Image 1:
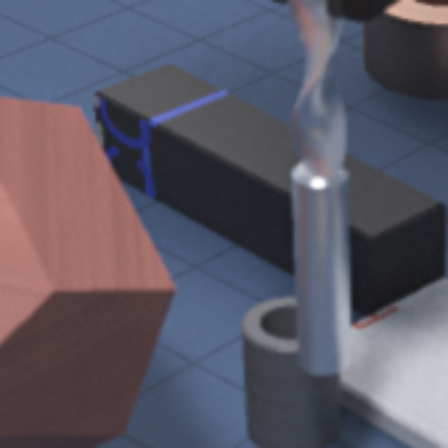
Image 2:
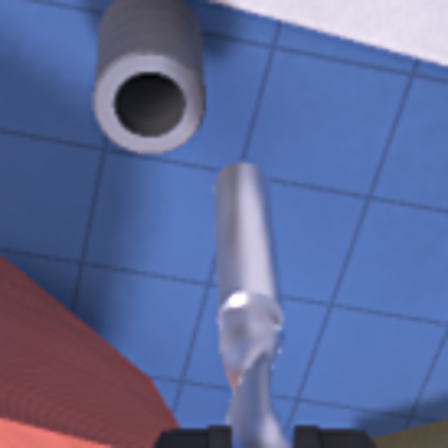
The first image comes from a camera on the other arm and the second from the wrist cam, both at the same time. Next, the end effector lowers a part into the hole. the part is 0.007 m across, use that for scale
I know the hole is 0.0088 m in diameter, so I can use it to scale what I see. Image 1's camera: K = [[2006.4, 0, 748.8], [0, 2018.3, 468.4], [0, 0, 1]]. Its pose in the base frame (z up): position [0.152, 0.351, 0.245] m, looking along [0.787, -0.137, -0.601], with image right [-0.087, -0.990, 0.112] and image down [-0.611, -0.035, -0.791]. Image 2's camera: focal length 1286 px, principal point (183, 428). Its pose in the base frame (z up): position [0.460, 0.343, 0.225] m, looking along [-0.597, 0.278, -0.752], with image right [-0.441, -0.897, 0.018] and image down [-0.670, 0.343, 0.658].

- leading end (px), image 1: (324, 365)
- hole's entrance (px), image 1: (290, 322)
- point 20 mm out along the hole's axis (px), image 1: (287, 199)
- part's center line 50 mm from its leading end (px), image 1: (316, 20)
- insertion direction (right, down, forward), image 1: [-0.11, 0.79, 0.60]
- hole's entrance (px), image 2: (149, 105)
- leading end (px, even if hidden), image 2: (241, 185)
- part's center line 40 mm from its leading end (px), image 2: (255, 382)
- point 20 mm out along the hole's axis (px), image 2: (149, 191)
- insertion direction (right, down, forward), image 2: [-0.02, -0.66, 0.75]
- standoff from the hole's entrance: 2.4 mm
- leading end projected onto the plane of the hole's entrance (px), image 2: (240, 175)
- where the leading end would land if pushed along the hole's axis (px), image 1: (324, 379)
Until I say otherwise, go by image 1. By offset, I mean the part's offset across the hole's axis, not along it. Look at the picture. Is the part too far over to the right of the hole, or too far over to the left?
right
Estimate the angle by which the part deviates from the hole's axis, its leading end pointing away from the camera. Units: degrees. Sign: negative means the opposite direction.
-2
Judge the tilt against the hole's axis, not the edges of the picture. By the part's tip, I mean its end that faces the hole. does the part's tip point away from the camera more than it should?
no
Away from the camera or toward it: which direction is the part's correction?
Away from the camera.
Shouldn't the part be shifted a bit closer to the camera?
No
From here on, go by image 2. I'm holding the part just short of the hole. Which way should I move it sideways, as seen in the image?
Left.
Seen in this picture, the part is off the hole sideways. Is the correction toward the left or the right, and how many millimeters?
Toward the left, 10.7 mm
